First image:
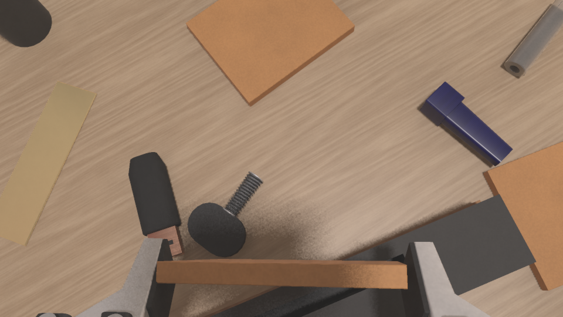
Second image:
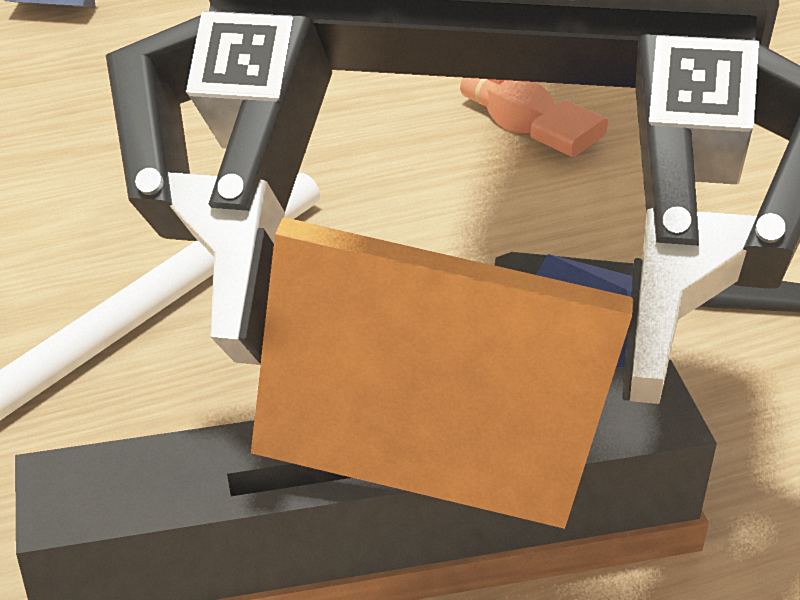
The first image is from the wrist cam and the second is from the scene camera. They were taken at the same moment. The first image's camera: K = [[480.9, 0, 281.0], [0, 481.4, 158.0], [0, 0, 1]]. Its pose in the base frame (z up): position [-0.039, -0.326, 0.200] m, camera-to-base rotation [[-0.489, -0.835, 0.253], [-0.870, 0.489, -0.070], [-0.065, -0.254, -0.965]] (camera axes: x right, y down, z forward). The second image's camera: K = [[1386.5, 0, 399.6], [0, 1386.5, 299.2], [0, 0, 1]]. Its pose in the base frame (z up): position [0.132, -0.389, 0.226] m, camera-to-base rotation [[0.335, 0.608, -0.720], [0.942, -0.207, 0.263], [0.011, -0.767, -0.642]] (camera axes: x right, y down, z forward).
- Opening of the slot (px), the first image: [325, 296]
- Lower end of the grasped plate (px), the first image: [305, 267]
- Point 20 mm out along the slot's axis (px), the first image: [327, 298]
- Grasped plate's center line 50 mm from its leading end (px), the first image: [275, 274]
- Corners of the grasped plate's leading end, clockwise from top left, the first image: [220, 258], [397, 261], [397, 277], [220, 274]
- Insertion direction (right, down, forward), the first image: [0.07, 0.25, 0.96]
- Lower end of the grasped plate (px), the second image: [409, 481]
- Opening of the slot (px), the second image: [383, 461]
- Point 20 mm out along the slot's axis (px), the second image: [384, 386]
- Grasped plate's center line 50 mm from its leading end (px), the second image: [454, 267]
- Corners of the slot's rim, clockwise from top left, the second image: [226, 473], [528, 428], [537, 449], [230, 496]
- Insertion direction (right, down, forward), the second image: [-0.01, 0.77, 0.64]
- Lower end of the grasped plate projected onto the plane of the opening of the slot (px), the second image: [408, 501]
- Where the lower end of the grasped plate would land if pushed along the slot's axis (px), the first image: [306, 268]
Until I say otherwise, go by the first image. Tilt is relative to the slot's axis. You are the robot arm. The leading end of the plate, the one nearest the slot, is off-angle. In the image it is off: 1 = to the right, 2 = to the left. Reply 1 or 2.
1
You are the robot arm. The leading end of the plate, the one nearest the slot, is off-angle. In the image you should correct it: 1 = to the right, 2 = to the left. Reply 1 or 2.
2
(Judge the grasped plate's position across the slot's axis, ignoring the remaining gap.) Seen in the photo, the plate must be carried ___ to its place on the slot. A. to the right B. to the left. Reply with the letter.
A
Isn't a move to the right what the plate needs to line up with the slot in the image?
Yes
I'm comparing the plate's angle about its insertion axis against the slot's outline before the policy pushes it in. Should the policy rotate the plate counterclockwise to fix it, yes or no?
Yes.
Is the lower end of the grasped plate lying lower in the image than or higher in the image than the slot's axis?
Higher
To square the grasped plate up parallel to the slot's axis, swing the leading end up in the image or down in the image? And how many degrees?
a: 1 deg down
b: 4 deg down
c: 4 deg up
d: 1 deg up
b
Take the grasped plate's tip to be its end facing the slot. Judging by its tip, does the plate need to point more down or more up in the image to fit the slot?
down
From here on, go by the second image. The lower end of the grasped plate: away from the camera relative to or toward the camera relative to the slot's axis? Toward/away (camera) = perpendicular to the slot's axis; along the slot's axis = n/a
Toward
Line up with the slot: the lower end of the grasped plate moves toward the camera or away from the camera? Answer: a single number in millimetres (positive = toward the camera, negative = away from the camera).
-10.2
